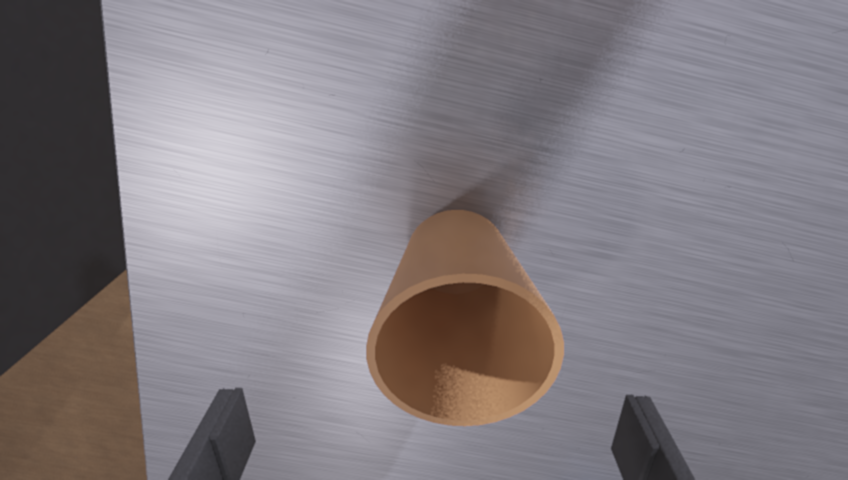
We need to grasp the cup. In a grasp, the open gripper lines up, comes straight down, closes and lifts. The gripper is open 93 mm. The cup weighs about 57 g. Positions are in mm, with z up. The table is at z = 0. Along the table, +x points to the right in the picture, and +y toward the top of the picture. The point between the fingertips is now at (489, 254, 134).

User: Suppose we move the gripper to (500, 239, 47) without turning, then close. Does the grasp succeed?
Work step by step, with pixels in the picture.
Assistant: Open fingertips: (353, 280) and (565, 282)
Their height above the table: 47 mm
Way in: clear.
The fingers overlap it by 34 mm from their tips.
Width at the pads: 70 mm
Once gripped, the pads press on it about 10° from head-on.
Weight: about 57 g
Center of mass: (458, 294), 13 mm horizontally from the middle of where it's gripped
The pads can hold that.
Answer: Yes.

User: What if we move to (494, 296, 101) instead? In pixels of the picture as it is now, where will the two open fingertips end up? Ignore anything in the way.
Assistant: (282, 209) and (620, 212)

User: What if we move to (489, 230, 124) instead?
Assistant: (276, 443) and (589, 450)

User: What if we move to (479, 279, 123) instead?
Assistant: (208, 308) and (580, 313)
